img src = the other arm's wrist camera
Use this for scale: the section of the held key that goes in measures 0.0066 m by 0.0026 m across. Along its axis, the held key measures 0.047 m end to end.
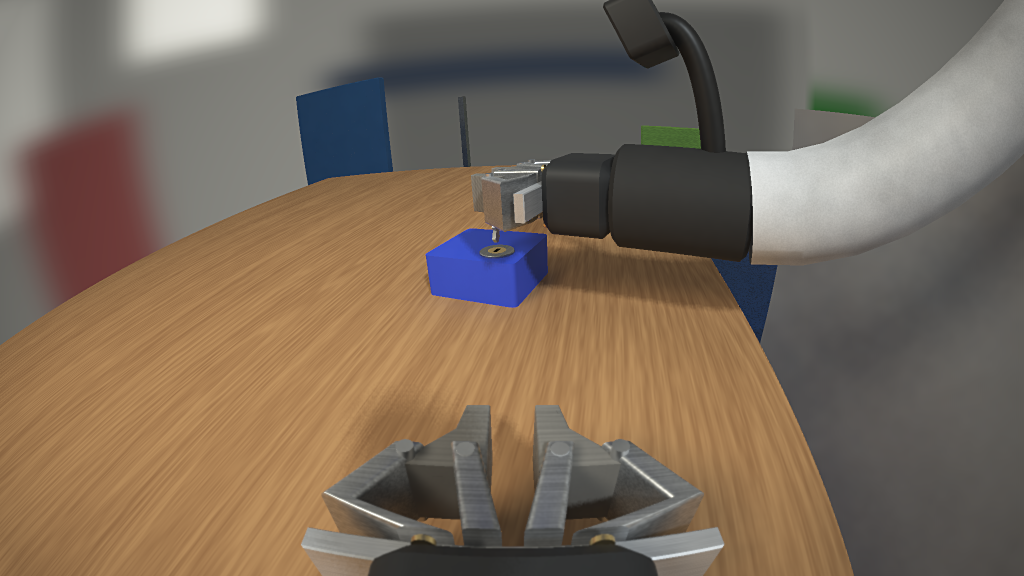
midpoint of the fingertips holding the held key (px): (485, 188)
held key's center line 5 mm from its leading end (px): (495, 235)
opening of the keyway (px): (497, 250)
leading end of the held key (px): (496, 242)
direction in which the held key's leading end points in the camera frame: [0.05, 0.91, 0.42]

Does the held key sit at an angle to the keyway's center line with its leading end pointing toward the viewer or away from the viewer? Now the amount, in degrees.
0.0°
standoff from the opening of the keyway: 5.9 mm
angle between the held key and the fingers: 89.5°

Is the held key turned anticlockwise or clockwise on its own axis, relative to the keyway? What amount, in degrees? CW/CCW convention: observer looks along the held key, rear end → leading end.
Can't tell exactly from this view: somewhere between 35.0° clockwise and 13.0° anticlockwise. A closer look or another angle would help.
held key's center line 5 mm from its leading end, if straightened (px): (495, 235)

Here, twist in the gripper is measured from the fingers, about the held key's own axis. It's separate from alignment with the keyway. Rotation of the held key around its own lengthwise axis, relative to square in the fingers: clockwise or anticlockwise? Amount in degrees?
Hard to tell from this view: probably between 39.0° clockwise and 9.0° anticlockwise. I'd look again from closer, or from another side.

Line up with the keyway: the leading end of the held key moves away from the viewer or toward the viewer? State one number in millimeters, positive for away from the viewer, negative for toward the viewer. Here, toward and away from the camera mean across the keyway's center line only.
0.1
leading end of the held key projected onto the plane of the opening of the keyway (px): (496, 250)
